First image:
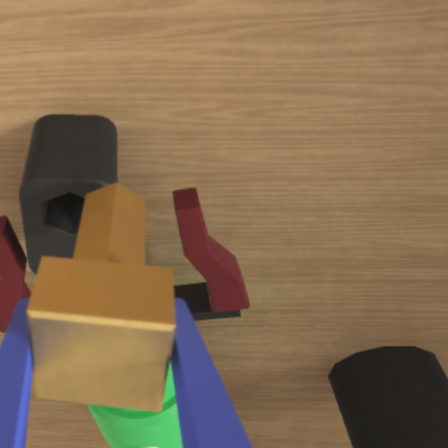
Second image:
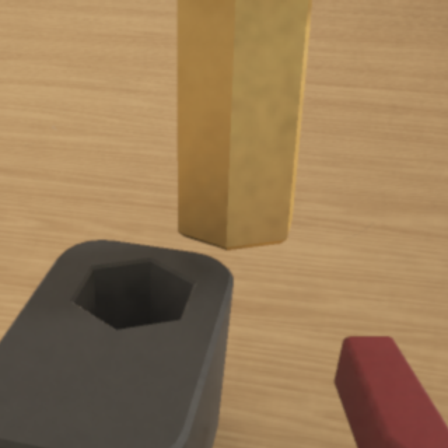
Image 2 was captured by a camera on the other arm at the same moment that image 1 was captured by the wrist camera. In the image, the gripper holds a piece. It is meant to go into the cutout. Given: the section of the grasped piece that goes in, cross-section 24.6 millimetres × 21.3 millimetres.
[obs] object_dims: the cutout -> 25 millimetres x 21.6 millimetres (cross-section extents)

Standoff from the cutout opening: 9 mm
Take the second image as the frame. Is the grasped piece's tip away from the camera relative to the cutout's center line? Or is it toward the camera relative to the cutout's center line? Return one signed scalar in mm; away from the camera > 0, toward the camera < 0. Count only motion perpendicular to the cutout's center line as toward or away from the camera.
10
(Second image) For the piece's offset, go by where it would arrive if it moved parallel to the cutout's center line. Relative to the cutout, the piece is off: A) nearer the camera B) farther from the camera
B
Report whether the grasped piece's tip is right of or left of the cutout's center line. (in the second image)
Right
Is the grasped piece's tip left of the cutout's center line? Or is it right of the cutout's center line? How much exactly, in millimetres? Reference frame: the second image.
20 mm right
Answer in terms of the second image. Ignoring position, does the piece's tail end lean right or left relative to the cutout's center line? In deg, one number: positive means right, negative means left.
-3
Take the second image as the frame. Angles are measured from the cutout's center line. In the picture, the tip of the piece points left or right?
right
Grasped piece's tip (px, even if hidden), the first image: x=115, y=208
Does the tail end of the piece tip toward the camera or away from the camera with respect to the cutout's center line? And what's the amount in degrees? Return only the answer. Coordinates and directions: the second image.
9 degrees away
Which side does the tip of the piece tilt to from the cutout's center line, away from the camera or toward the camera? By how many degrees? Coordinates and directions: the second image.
9 degrees toward
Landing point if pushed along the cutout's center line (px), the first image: x=115, y=191
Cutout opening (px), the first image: x=70, y=215
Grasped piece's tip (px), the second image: x=235, y=230
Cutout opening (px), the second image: x=134, y=291
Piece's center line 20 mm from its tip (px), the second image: x=240, y=127
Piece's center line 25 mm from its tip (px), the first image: x=110, y=256
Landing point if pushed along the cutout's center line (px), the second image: x=232, y=267
